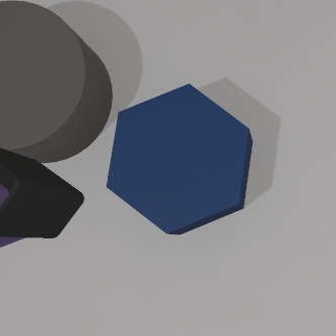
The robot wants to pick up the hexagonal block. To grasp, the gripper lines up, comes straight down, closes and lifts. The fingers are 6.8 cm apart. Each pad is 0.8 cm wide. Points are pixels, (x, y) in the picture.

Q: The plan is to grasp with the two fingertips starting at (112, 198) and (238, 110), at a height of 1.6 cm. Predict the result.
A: It's held firmly, and lifts cleanly.
